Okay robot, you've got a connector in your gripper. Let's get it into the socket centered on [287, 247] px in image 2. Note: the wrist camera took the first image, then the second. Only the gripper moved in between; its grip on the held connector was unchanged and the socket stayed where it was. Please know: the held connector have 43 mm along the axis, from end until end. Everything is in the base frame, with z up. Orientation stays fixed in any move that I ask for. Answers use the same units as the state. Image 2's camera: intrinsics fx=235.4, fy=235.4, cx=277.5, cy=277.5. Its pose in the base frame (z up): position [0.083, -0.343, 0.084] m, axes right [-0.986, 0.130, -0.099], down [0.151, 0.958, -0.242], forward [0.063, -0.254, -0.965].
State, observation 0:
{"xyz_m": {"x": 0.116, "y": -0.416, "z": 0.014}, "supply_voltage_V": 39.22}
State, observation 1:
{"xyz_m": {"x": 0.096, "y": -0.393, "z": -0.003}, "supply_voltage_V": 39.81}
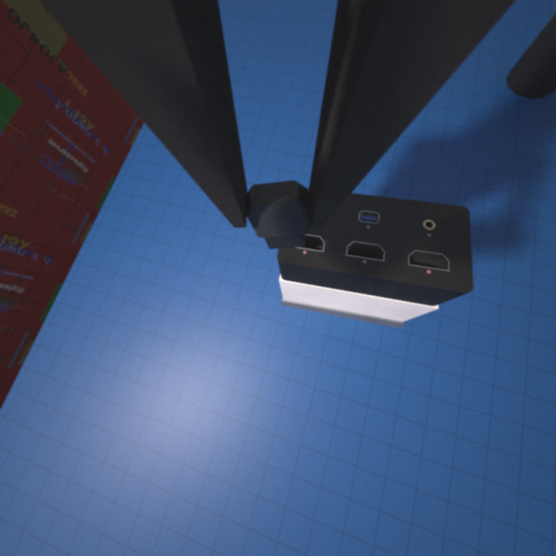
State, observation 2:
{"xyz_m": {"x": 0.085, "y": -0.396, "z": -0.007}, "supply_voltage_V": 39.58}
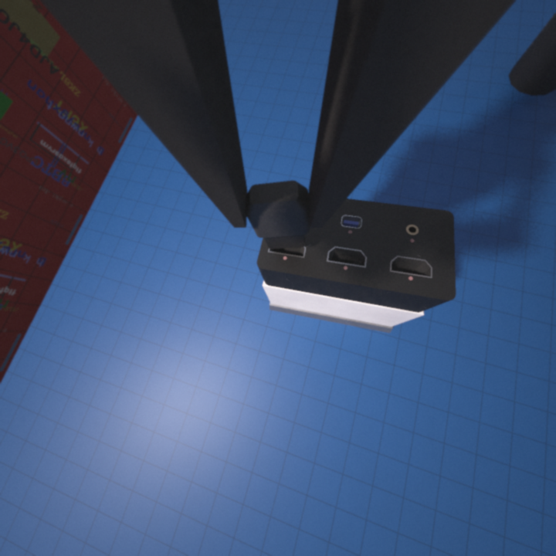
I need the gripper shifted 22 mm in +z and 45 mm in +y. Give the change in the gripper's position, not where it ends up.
{"x": 0.000, "y": 0.045, "z": 0.022}

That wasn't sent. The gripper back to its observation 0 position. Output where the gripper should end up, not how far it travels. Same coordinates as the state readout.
{"x": 0.116, "y": -0.416, "z": 0.014}

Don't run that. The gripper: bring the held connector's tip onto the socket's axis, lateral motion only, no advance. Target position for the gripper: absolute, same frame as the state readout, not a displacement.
{"x": 0.085, "y": -0.396, "z": -0.007}
